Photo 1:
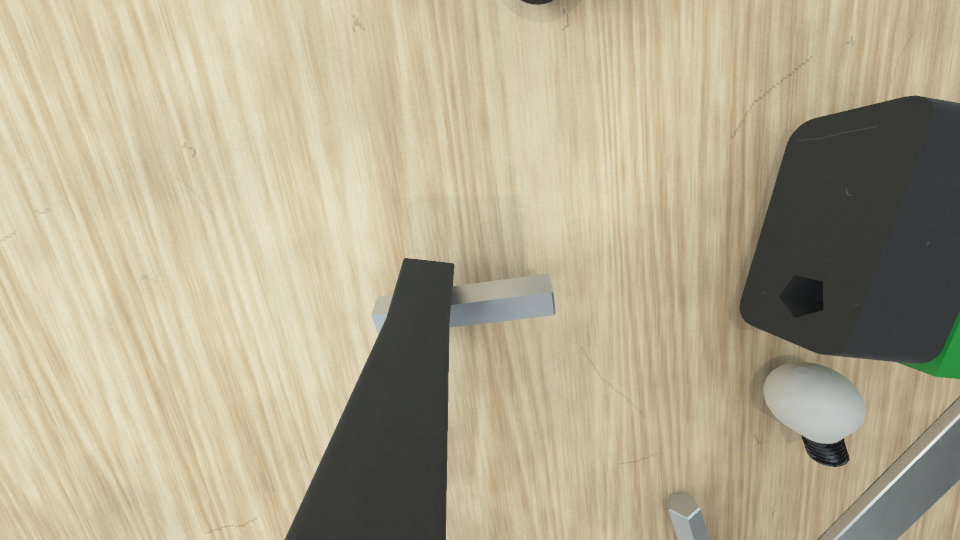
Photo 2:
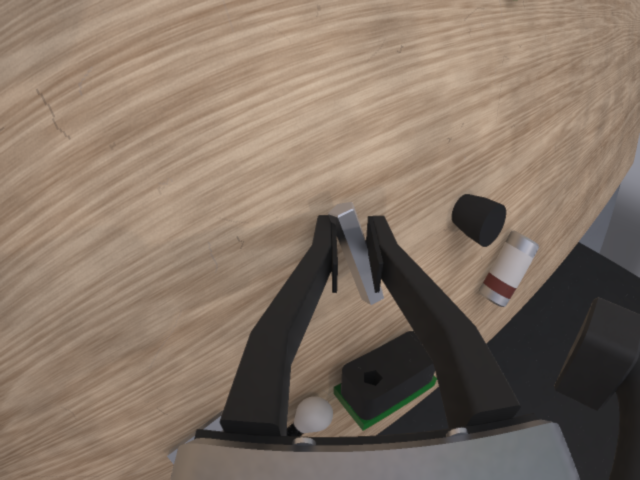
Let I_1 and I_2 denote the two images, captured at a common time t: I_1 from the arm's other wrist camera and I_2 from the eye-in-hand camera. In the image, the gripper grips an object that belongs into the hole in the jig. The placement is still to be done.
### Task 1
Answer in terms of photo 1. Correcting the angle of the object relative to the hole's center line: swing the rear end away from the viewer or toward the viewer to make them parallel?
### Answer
Toward

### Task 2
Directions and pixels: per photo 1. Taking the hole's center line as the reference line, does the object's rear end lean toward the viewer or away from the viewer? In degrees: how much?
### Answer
Away, 13°

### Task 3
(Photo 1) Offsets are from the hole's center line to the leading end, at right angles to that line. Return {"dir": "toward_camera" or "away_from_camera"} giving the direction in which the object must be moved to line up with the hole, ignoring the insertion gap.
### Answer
{"dir": "toward_camera"}

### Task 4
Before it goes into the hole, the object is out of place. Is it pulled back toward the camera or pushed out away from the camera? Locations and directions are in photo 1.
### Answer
Pushed out

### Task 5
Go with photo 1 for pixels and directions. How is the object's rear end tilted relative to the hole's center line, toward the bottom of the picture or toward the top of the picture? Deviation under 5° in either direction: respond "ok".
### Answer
Down
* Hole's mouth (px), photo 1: (801,296)
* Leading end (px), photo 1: (552,294)
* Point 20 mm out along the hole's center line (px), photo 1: (742,289)
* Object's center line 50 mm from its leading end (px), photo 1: (392,314)
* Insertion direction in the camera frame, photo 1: [0.99, 0.11, 0.08]
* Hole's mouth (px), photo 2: (372,377)
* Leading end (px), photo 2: (373,297)
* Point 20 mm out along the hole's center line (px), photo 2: (375,359)
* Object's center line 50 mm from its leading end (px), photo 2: (344,216)
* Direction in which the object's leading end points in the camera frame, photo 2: [0.34, 0.81, 0.49]
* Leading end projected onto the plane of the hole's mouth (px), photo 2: (363,383)
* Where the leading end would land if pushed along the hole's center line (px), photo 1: (796,321)
